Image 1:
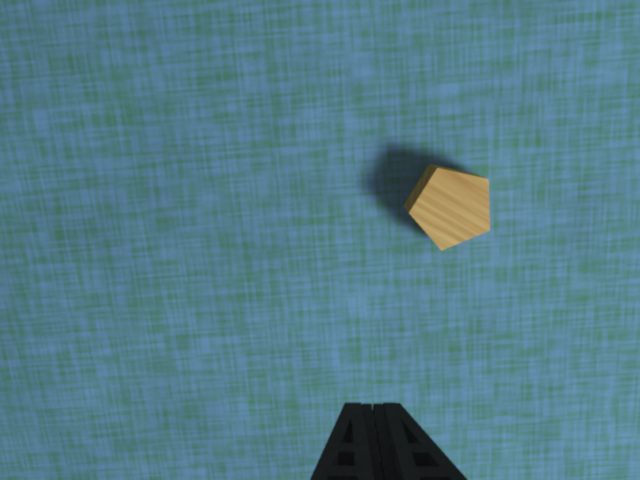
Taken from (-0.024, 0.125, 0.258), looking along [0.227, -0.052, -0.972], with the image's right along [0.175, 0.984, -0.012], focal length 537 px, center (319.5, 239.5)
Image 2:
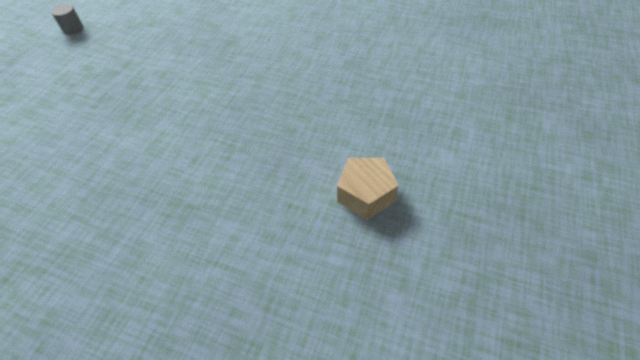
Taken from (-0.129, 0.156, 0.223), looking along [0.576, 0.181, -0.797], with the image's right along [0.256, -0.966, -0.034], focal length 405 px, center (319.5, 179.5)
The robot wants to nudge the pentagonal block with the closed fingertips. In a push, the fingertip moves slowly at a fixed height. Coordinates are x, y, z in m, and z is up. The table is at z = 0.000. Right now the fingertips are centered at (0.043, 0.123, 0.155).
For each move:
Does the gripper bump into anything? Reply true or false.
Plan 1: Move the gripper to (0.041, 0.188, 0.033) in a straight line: false
